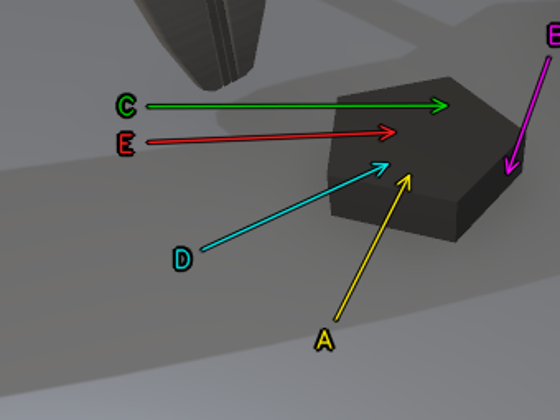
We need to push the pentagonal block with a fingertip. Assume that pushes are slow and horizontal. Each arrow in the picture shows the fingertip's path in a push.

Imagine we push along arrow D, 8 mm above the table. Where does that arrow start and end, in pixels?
From [202, 249] to [387, 164]

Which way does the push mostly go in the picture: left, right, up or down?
right

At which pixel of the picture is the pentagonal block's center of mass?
[419, 153]

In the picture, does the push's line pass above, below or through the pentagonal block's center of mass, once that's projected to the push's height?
Through it

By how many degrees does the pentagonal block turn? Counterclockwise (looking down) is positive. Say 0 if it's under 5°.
0
